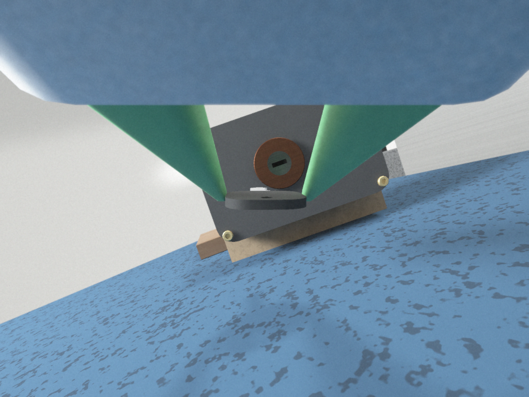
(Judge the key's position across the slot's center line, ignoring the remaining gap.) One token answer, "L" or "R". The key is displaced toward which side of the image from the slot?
L
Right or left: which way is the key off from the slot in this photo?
It's off to the left.
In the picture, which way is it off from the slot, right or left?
left
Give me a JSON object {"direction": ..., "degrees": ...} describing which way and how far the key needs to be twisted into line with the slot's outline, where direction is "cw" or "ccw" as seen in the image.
{"direction": "ccw", "degrees": 19}
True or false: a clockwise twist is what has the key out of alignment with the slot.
True
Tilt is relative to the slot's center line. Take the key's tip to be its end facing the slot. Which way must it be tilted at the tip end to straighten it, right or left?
right
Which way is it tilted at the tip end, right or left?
left
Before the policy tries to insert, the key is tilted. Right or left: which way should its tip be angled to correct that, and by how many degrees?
Right, 3 degrees
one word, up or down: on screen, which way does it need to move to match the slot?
up
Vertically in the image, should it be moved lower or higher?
Higher
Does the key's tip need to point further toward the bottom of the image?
Yes
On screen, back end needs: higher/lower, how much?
Higher, 4°
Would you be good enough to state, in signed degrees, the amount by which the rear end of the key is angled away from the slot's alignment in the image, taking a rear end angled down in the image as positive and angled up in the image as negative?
+4°
